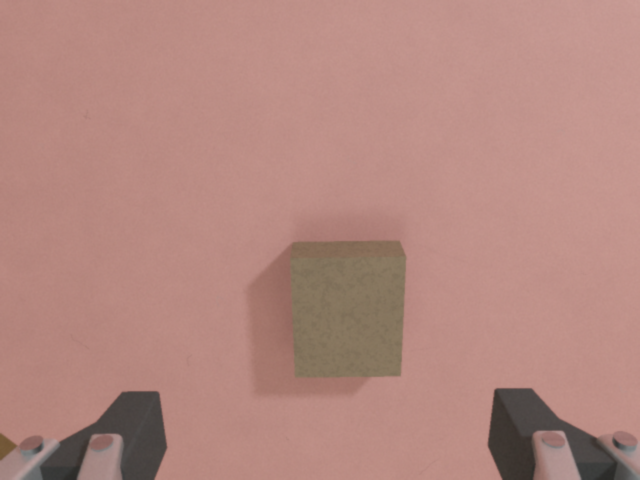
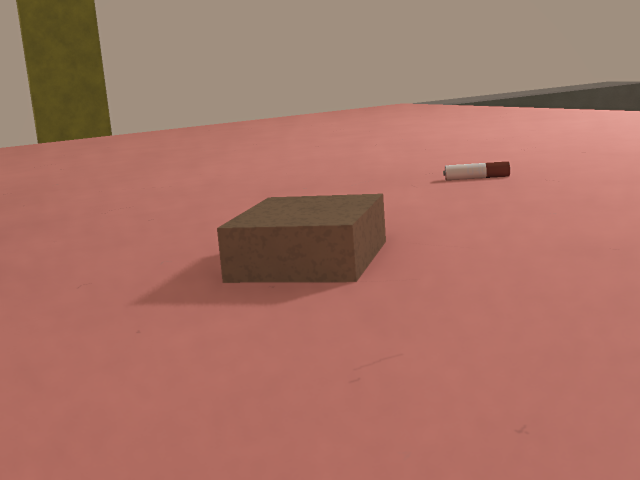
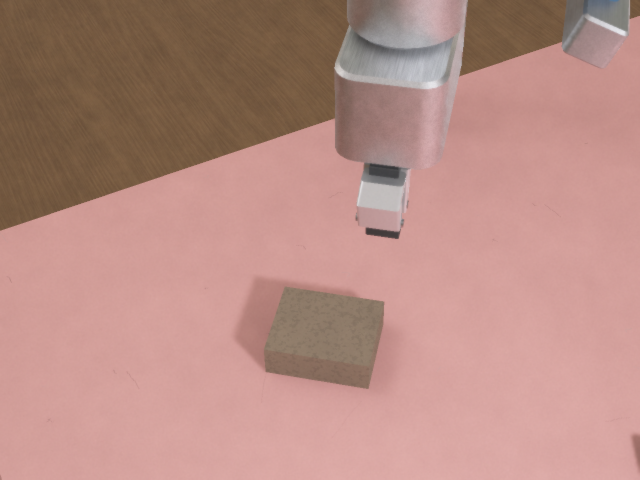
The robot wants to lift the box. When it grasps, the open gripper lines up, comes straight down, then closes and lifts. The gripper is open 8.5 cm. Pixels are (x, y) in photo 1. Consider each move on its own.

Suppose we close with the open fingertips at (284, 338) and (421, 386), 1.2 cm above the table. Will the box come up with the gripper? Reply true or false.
false

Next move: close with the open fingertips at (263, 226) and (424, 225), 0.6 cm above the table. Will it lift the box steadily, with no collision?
No.

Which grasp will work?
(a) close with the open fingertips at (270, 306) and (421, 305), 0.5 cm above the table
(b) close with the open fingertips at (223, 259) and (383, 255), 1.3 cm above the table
(a)

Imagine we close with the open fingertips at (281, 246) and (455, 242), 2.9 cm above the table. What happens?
The fingers miss it, and close on air.

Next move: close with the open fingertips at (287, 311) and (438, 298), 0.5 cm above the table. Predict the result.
It's held firmly, and lifts cleanly.

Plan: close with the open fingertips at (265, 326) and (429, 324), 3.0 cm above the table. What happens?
The fingers miss it, and close on air.

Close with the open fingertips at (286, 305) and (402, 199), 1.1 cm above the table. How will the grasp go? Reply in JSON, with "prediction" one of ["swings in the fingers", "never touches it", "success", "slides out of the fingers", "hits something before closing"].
{"prediction": "hits something before closing"}

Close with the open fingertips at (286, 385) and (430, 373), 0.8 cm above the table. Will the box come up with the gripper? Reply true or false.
false

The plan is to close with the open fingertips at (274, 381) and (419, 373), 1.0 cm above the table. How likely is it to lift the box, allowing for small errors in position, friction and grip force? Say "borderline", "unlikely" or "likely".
borderline
